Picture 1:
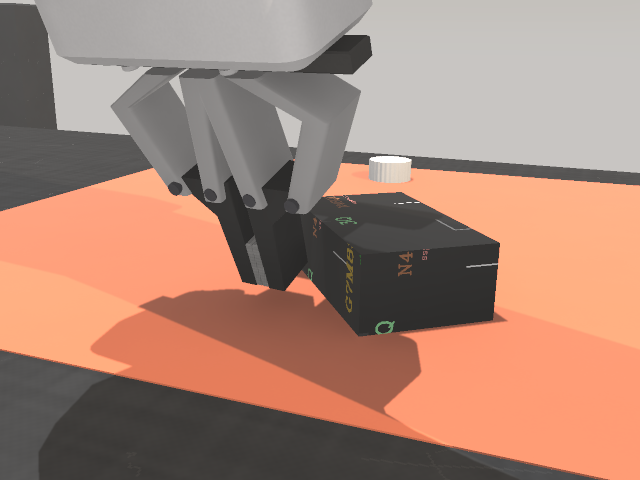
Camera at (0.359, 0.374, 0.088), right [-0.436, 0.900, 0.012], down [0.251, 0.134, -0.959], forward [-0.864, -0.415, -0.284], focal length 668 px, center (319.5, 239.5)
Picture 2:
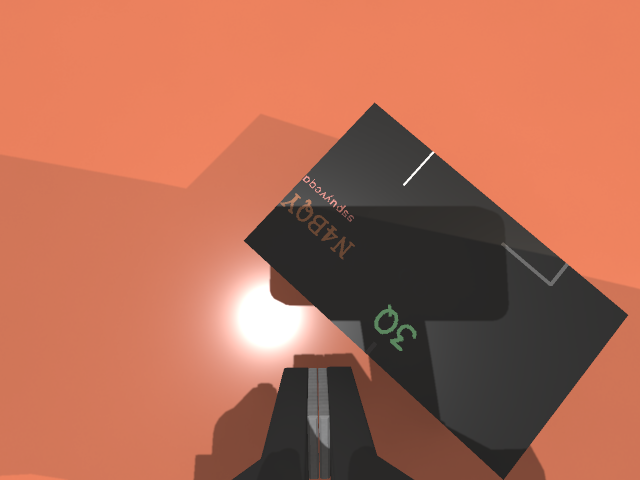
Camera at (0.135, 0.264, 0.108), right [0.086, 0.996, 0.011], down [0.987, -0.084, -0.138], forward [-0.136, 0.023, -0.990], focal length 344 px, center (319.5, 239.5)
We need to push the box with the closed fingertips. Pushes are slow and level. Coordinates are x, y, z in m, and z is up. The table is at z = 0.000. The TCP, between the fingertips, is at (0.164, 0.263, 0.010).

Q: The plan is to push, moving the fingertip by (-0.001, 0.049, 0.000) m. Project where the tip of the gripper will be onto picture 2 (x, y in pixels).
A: (494, 375)

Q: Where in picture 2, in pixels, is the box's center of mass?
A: (417, 278)

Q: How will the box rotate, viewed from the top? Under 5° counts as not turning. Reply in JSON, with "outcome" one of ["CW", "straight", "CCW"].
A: {"outcome": "CCW"}

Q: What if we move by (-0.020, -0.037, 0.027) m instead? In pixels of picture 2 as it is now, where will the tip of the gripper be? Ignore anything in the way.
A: (125, 350)

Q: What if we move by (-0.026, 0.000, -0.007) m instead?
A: (310, 297)

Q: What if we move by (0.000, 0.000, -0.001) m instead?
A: (318, 393)
